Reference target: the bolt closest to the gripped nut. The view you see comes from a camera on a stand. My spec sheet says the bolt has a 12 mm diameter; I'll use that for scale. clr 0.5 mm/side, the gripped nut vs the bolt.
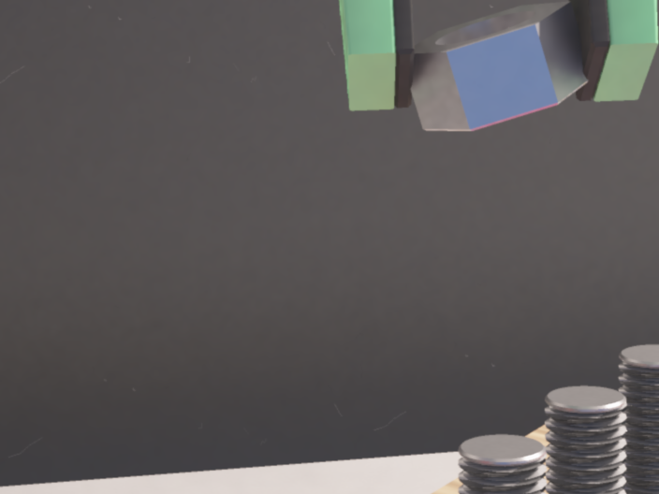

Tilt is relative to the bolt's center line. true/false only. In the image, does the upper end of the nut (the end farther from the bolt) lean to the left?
true
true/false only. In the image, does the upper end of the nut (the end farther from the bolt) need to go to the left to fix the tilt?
false
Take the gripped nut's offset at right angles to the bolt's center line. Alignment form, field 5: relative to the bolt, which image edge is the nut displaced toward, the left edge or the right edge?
Right edge
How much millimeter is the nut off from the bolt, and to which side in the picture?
1 mm to the right
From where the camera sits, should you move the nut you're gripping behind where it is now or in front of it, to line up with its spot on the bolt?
Behind
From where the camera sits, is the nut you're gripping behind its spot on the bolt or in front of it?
In front
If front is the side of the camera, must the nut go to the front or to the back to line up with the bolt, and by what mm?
To the back, 4 mm.
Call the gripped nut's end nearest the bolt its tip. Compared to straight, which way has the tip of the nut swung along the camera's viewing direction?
Away from the camera
